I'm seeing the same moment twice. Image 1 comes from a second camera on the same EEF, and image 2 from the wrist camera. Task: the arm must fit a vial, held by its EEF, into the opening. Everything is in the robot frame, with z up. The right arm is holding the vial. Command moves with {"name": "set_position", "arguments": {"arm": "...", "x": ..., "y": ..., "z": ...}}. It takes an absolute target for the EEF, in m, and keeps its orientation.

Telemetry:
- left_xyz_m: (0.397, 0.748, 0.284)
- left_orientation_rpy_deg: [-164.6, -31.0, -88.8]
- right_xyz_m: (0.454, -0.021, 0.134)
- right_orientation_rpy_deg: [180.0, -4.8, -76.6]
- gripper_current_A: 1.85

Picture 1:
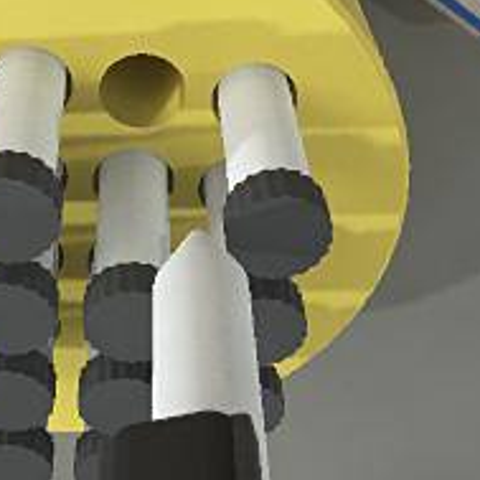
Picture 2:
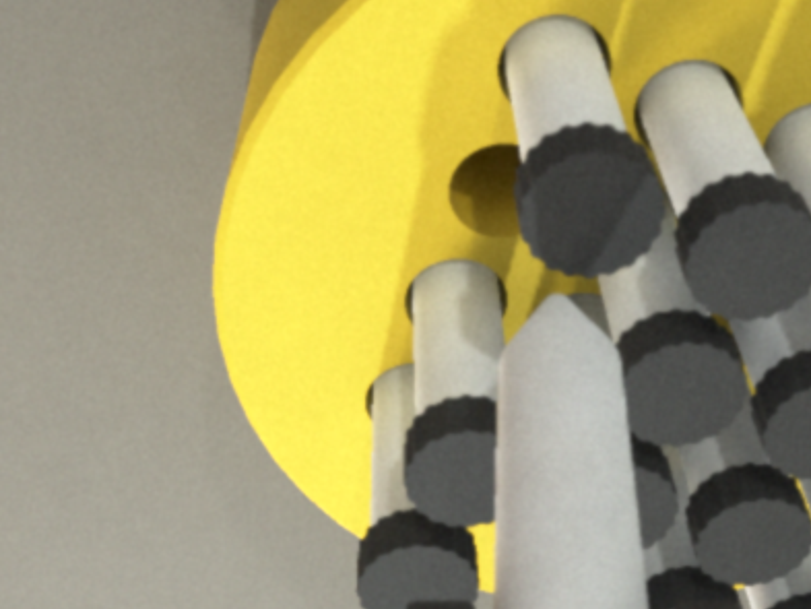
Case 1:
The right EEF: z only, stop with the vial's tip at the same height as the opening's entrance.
{"name": "set_position", "arguments": {"arm": "right", "x": 0.454, "y": -0.021, "z": 0.095}}

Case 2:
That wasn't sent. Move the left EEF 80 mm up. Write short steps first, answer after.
Now at (0.397, 0.748, 0.284)
Move by (0.000, 0.000, 0.080)
x: 0.397 + 0.000 = 0.397
y: 0.748 + 0.000 = 0.748
z: 0.284 + 0.080 = 0.364
Final answer: {"name": "set_position", "arguments": {"arm": "left", "x": 0.397, "y": 0.748, "z": 0.364}}
